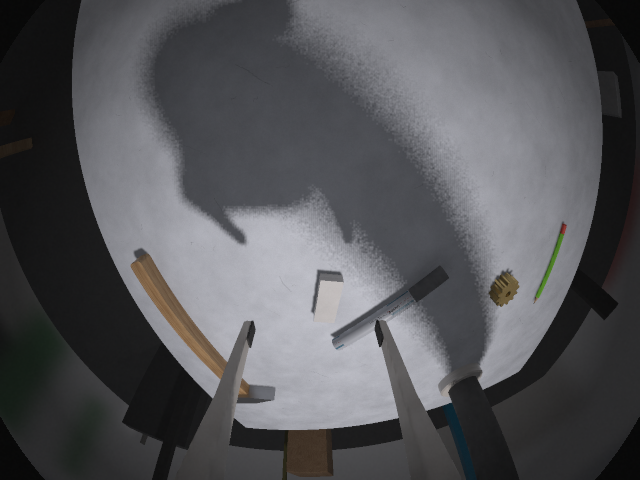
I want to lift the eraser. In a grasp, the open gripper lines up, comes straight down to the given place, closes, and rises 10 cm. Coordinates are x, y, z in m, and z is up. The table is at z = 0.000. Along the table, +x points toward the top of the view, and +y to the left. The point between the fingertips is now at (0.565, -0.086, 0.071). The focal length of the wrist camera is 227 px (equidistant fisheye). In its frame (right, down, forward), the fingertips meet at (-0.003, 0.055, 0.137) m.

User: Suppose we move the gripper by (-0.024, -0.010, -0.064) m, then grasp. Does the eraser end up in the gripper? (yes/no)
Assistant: yes
